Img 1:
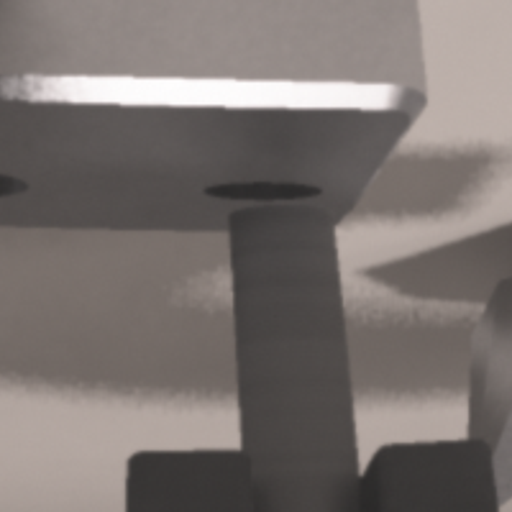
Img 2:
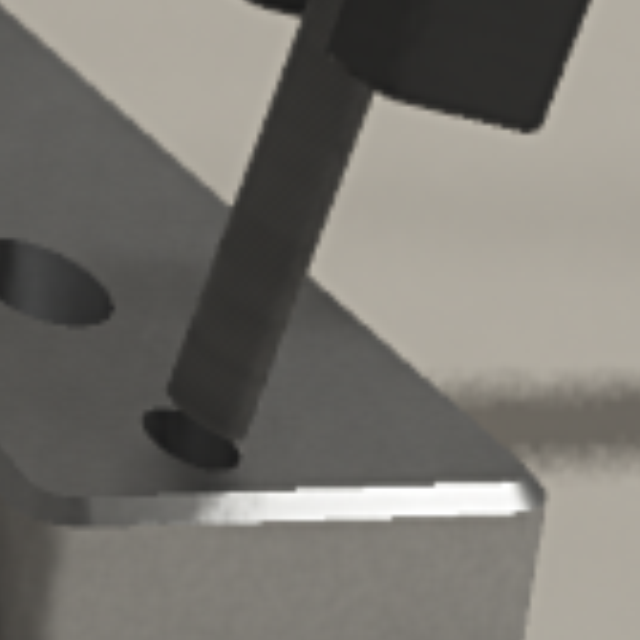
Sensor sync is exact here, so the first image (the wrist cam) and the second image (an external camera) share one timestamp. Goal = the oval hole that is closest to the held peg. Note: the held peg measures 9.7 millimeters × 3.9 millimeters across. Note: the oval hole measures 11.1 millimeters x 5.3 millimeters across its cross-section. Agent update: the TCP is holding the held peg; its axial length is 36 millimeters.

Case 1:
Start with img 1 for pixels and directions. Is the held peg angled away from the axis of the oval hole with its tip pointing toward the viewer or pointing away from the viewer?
away

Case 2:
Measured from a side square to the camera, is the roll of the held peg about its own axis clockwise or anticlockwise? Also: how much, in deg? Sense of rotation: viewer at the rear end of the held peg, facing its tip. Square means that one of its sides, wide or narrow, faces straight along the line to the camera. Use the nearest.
clockwise, 9 deg

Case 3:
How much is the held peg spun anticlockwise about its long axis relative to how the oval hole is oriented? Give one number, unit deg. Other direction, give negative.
3

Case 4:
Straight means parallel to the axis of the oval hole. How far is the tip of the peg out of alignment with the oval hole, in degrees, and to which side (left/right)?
2 degrees, left

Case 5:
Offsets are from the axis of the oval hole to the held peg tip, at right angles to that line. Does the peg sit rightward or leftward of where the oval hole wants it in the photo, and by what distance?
Rightward, 1.5 mm

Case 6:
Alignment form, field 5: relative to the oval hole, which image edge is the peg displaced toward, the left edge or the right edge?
Right edge
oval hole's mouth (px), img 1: [263, 191]
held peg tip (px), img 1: [280, 215]
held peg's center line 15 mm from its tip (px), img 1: [293, 366]
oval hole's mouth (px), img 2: [190, 439]
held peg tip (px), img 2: [205, 413]
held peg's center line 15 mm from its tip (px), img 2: [286, 194]
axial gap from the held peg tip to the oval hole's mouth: 2.3 mm
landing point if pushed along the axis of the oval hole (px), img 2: [200, 447]
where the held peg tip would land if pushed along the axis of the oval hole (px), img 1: [280, 191]
